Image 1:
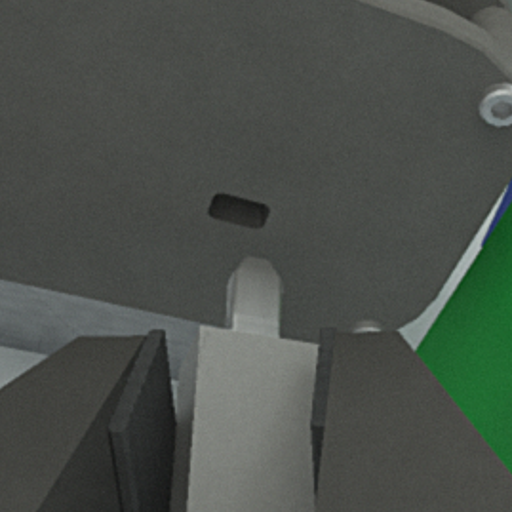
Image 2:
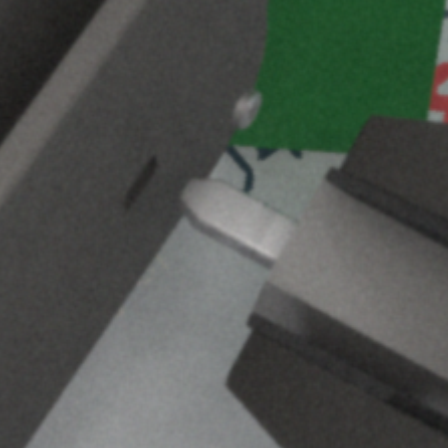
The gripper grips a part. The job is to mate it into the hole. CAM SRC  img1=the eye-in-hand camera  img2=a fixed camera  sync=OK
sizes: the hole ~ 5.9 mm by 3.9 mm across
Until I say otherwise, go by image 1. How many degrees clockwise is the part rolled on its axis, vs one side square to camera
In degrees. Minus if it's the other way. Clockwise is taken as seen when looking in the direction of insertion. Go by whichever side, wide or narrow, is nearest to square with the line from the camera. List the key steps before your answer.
Across its tip, its midline runs from (243, 259) to (268, 264)
Square to the camera, that would run from (243, 261) to (269, 262)
So it's rolled about 13° clockwise
So: 13
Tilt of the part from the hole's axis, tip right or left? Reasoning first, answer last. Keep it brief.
Tip at (256, 261)
20 mm back along its center line: (248, 438)
If it were straight, that would be at (243, 420)
The difference has a component of 6.1 px right
At about 10.87 px/mm, that's 6.1 / 10.87 = 0.6 mm
Its tail end leans asin(0.6 / 20) = 2° that way, so its tip points left
So: Left
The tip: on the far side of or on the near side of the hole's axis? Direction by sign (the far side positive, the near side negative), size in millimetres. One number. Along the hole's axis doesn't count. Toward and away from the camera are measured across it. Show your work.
Image 1: tip at (256, 261), hole at (239, 211)
Image 2: tip at (184, 191), hole at (140, 183)
Let g be the gap along the axis, d the offset away from image 1's camera, and s the offset to the right in image 1
s ≈ 2.2 mm
In image 1 it looks 5.0 mm out along the axis: 0.71 g + 0.71 d - 0.01 s = 5.0
In image 2 it looks 4.2 mm out along the axis: 0.96 g + 0.27 d + 0.05 s = 4.2
Solving: g = 3.2 mm, d = 3.9 mm
So: 3.9
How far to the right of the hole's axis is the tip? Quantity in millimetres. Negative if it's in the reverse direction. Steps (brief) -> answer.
Tip at (256, 261), hole at (239, 211)
Gap along the axis ≈ 3.2 mm
Pushed straight in, it lands at (258, 239)
Its miss has a component of 21.4 px right
Scale that way ≈ 9.89 px/mm
Offset = 21.4 / 9.89 = 2.2 mm
So: 2.2
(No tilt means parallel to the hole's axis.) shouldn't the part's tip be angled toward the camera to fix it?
no
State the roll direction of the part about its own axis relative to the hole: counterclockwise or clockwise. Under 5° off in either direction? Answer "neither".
neither
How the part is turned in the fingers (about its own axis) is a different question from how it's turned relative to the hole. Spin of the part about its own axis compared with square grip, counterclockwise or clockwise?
Clockwise
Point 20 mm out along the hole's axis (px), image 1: (224, 366)
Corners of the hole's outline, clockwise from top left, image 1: (214, 190), (272, 206), (261, 231), (205, 216)
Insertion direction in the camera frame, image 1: [-0.08, -0.80, 0.59]
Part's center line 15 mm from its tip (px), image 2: (318, 264)
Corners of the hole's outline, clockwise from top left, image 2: (155, 150), (157, 169), (125, 215), (123, 197)
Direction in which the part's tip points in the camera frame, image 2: [-0.87, -0.48, 0.05]
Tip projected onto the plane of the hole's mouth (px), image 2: (157, 176)
